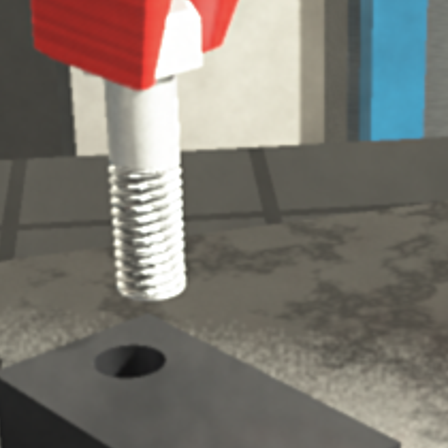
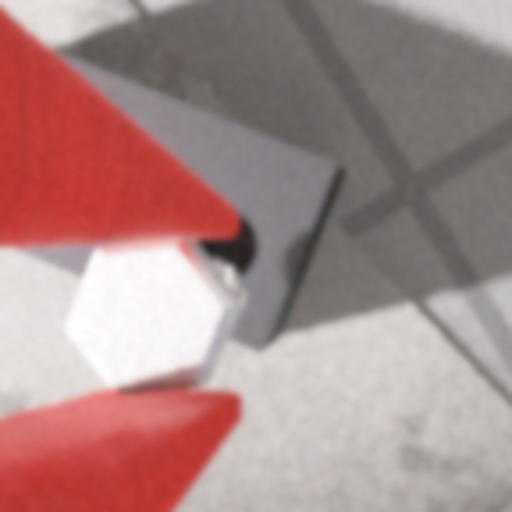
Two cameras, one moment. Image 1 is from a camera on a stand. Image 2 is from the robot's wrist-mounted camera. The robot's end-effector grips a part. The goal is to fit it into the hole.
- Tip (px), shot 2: (208,295)
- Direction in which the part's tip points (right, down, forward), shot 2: [0.00, 0.01, 1.00]
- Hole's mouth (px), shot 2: (220,245)
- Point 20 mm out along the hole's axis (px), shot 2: (197,249)
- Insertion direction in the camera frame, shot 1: [0.04, 0.89, 0.46]
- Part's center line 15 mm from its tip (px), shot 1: (145,189)
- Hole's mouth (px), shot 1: (129,361)
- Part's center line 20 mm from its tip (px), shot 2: (182,305)
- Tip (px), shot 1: (151,287)
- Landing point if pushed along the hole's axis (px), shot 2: (218,292)
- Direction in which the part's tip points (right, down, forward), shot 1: [0.04, 0.89, 0.46]
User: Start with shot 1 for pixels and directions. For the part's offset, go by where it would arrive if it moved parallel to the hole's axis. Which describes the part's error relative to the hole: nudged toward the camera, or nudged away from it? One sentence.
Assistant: It's nudged away from the camera.
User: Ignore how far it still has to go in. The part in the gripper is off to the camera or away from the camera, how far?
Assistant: Away from the camera, 5.3 mm.
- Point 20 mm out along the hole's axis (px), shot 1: (121,232)
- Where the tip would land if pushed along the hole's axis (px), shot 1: (154,343)
